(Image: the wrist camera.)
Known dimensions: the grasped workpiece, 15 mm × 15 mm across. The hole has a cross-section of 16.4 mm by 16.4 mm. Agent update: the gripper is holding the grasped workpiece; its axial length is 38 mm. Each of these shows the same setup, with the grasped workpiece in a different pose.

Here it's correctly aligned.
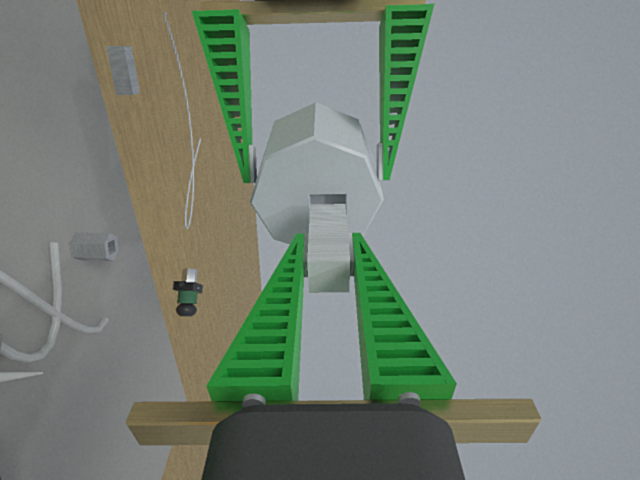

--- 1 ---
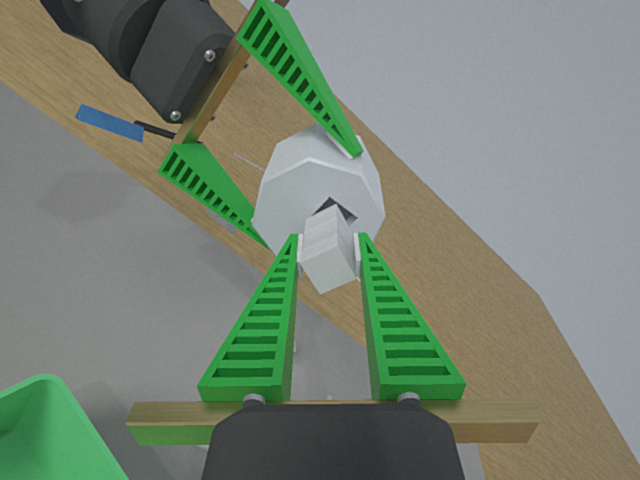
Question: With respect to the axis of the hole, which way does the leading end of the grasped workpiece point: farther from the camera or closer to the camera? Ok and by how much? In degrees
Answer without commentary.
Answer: 7° farther
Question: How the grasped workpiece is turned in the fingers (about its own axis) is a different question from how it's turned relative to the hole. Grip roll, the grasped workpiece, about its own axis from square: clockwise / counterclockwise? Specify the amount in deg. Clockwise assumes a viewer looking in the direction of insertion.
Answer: 27° counterclockwise
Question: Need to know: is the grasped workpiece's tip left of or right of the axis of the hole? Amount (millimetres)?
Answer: 1.2 mm left
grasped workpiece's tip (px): (329, 225)
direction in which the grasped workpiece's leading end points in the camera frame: [0.02, -0.47, 0.88]
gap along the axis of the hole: 1.5 mm

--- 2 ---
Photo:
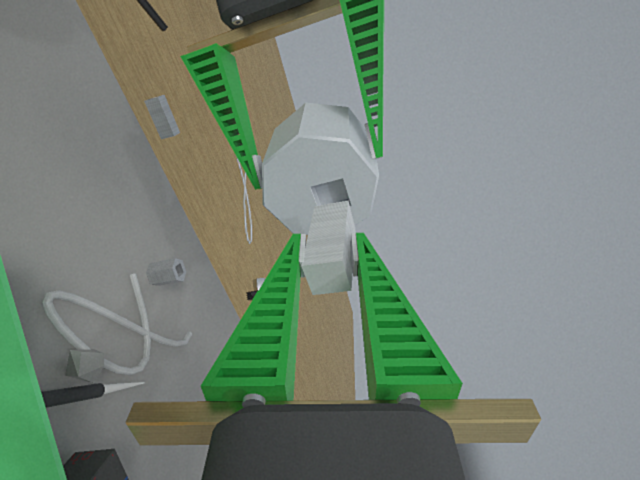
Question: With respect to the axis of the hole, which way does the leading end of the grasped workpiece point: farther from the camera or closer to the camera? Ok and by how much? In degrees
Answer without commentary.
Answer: 1° closer
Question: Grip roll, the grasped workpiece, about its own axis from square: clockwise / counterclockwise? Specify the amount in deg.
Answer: 14° counterclockwise
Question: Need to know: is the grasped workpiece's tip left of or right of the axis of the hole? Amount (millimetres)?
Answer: 2.2 mm right
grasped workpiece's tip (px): (335, 217)
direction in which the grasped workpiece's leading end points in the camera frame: [0.11, -0.63, 0.77]
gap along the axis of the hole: 24.4 mm

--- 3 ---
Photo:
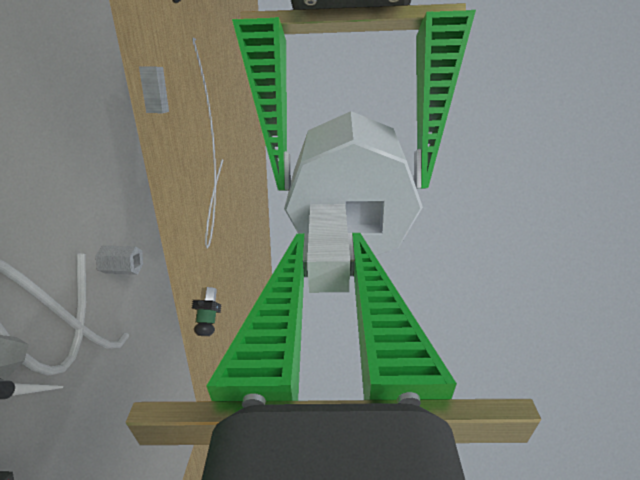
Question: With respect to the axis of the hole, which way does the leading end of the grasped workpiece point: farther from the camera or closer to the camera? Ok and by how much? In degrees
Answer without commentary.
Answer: 4° closer
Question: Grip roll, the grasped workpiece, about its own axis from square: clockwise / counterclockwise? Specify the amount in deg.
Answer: 0°
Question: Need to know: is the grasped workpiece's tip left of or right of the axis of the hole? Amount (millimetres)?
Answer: 16.0 mm left
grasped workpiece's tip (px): (328, 219)
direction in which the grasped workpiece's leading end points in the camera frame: [0.00, -0.60, 0.80]
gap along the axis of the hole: 0.9 mm
